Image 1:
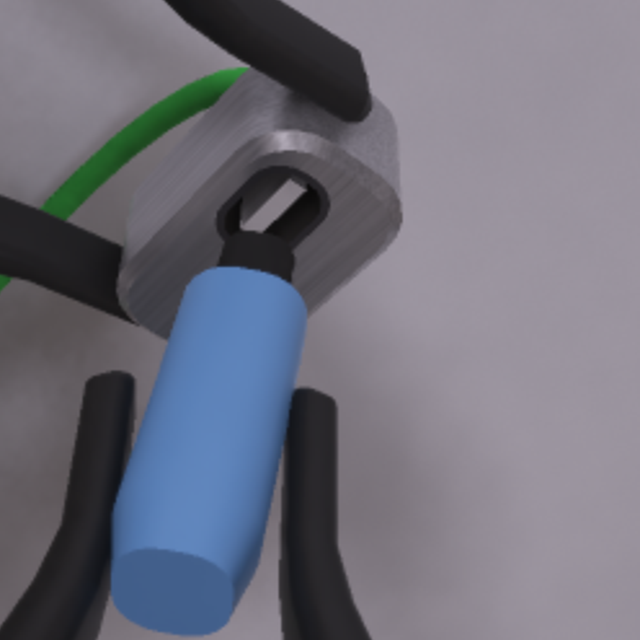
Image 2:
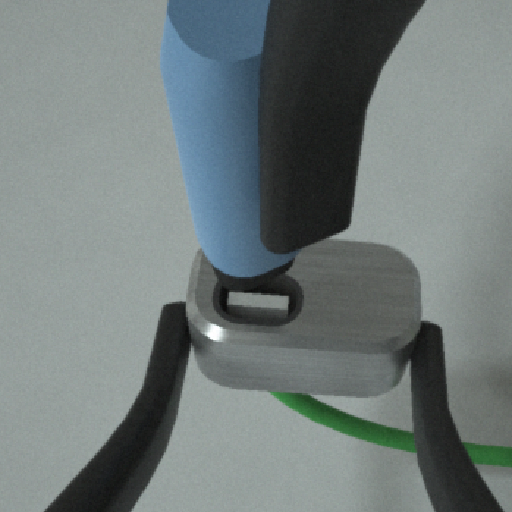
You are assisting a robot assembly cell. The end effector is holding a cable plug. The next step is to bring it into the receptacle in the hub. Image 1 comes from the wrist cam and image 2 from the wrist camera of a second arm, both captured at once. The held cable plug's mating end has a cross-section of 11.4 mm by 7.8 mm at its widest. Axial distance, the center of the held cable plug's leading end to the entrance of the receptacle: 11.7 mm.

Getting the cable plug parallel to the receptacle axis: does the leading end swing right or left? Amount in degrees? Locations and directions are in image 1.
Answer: 6.9° left
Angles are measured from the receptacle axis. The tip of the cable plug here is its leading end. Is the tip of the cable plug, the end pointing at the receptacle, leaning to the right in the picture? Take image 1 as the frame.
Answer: Yes
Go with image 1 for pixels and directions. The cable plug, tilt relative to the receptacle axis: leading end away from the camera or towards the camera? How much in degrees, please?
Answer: 5.4° away
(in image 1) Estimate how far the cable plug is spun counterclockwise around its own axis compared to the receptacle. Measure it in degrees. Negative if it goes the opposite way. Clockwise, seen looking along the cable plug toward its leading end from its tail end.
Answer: 32.9
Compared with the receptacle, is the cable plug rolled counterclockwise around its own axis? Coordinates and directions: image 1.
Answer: Yes
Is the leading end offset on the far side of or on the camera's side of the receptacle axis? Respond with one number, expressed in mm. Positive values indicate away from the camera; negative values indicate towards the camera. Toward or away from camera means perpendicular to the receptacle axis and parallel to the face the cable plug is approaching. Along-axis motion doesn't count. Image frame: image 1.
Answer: -1.3
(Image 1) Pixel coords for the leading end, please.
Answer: (256, 274)
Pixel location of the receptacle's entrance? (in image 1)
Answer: (272, 213)
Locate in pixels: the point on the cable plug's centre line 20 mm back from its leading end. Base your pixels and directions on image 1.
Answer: (223, 400)
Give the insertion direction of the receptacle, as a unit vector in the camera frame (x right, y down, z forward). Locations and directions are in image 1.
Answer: [-0.01, -0.75, 0.66]
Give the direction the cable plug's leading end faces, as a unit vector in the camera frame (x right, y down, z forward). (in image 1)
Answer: [0.10, -0.67, 0.73]
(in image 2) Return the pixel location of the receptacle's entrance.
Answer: (258, 297)
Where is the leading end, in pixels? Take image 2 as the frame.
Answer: (253, 260)
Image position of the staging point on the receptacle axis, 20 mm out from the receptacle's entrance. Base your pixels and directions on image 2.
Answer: (256, 210)
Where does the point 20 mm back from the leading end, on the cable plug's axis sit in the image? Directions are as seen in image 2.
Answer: (247, 175)
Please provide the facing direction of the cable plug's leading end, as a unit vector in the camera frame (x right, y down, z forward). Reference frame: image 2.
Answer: [-0.12, 0.39, 0.91]
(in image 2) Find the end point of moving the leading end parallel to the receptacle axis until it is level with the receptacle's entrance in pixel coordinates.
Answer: (255, 307)
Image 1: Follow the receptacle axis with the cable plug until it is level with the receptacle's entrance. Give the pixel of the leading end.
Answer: (261, 203)
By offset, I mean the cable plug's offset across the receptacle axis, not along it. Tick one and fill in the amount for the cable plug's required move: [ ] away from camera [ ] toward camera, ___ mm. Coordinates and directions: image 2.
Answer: Away from camera, 1.8 mm
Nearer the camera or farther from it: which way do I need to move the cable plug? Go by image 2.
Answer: Farther from it.
